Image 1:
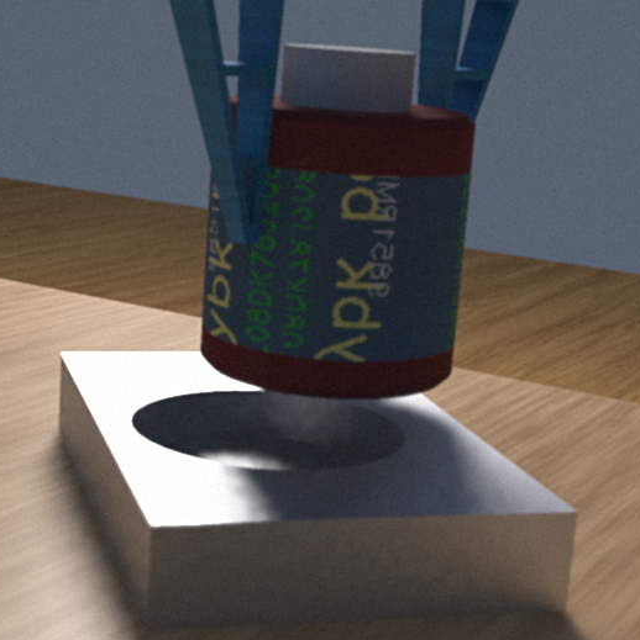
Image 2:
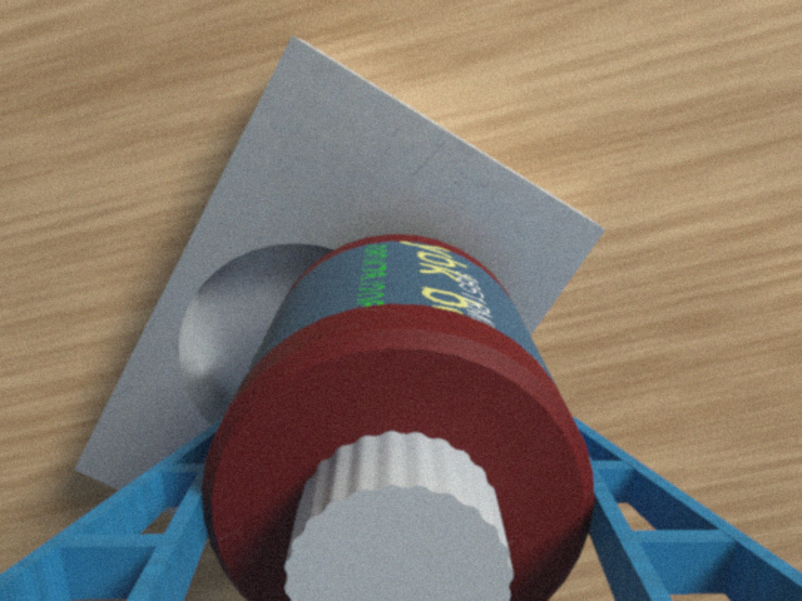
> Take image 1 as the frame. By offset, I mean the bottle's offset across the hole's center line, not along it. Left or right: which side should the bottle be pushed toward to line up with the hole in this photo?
left

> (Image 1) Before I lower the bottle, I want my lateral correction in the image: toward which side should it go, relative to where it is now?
The left.

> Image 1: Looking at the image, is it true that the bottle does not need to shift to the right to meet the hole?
Yes

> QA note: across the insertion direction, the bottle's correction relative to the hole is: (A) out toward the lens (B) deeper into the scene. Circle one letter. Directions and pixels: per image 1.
A

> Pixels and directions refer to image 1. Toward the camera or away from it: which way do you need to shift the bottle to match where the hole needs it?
Toward
